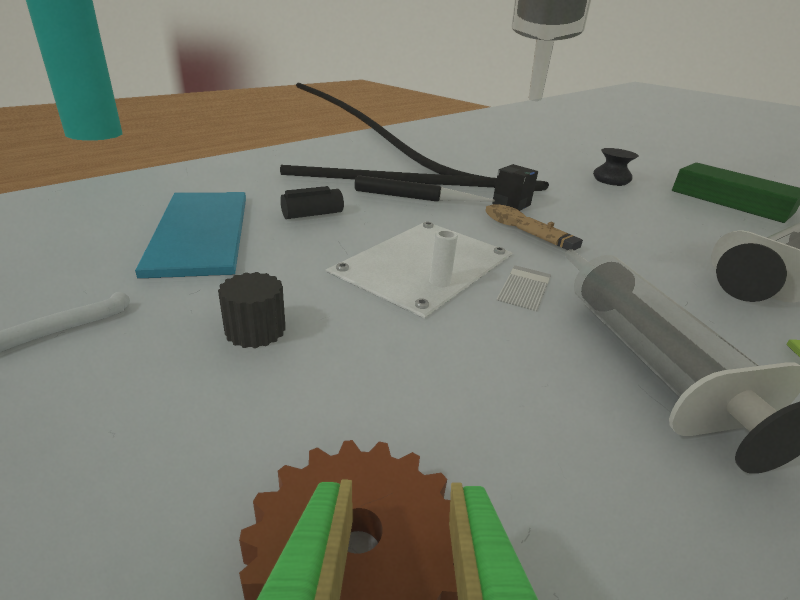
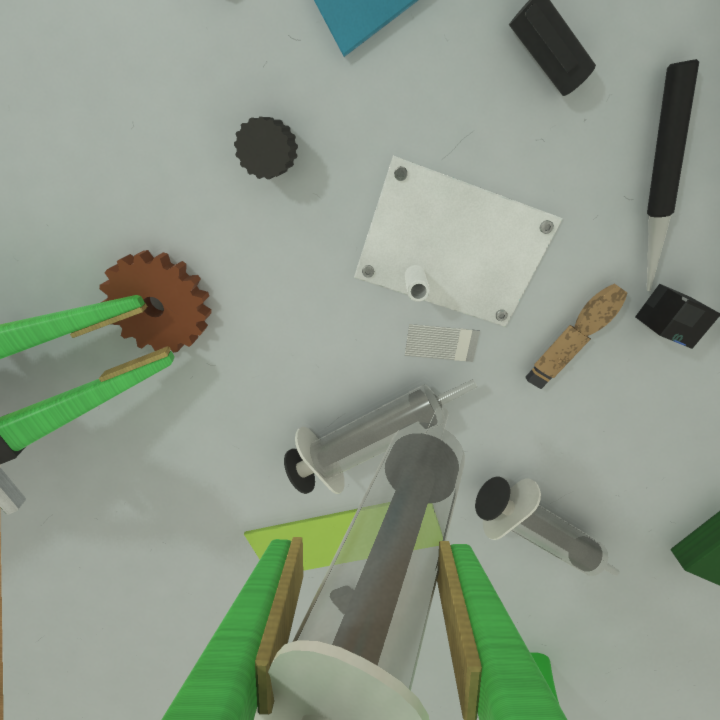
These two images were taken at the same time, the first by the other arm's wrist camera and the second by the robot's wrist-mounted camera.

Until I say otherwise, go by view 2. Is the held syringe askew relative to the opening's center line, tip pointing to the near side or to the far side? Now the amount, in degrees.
Far side, 5 degrees

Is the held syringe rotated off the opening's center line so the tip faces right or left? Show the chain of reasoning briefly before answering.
Tip at [441, 412]
50 mm back along its center line: [404, 517]
If it were straight, that would be at [466, 527]
The difference has a component of 58.9 px left
At about 4.0 px/mm, that's 58.9 / 4.0 = 14.7 mm
Its rear end leans asin(14.7 / 50) = 17° that way, so its tip points right
So: Right

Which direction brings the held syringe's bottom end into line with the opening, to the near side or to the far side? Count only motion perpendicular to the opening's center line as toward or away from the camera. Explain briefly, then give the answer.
View 2: tip at [441, 412], opening at [418, 291]
View 1: tip at [535, 98], opening at [446, 234]
Let g be the gap along the axis, d the offset away from view 2's camera, and s the offset to the right in view 2
s ≈ -1.4 mm
In view 2 it looks 42.4 mm out along the axis: 0.34 g + 0.94 d + 0.01 s = 42.4
In view 1 it looks 51.7 mm out along the axis: 0.92 g + 0.03 d + 0.4 s = 51.7
Solving: g = 56.0 mm, d = 24.9 mm
So: Near side
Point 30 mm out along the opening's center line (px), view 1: [455, 163]
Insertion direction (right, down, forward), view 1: [-0.07, 0.84, 0.53]
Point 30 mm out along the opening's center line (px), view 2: [424, 318]
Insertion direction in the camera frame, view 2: [0.02, -0.49, 0.87]
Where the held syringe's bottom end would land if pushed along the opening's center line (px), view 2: [426, 342]
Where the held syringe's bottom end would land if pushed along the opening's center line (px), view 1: [505, 241]

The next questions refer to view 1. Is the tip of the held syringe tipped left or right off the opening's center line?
Right
